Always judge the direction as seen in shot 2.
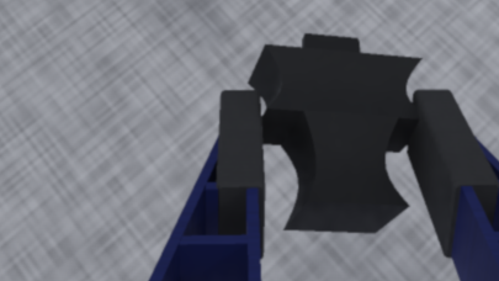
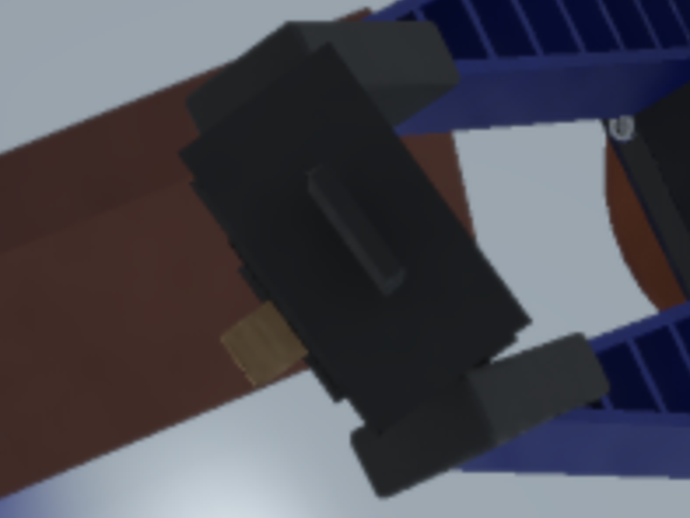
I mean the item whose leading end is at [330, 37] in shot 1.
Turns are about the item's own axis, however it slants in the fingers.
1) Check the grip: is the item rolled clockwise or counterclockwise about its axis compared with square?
Counterclockwise
